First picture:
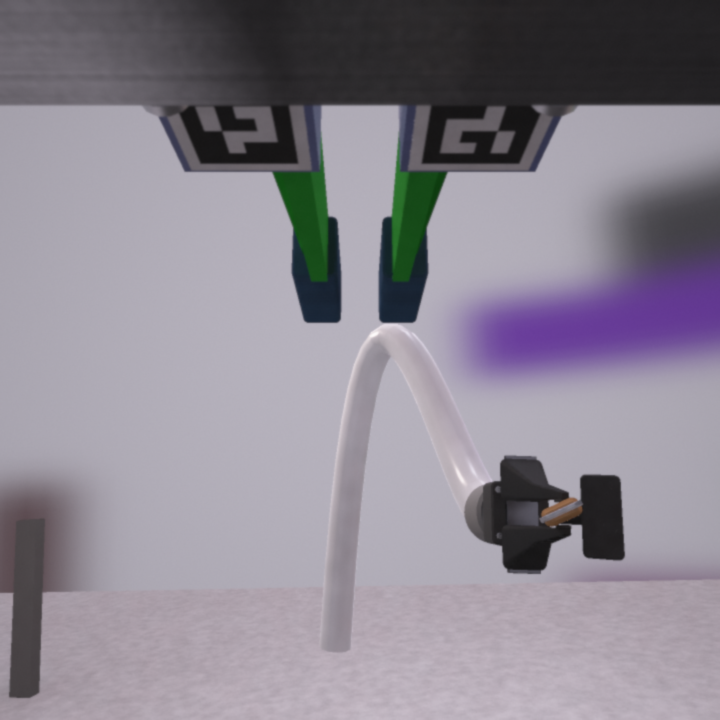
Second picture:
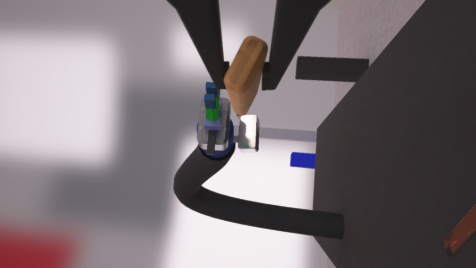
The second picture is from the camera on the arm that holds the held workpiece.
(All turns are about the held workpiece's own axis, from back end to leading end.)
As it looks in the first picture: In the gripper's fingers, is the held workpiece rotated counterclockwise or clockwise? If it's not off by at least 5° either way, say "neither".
Counterclockwise

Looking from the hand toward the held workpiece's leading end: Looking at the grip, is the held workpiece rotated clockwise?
Yes

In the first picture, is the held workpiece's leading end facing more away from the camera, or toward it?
Toward

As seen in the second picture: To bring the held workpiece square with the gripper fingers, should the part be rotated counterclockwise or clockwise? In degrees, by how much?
Counterclockwise, 26.0°

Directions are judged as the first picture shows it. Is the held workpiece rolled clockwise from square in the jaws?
No
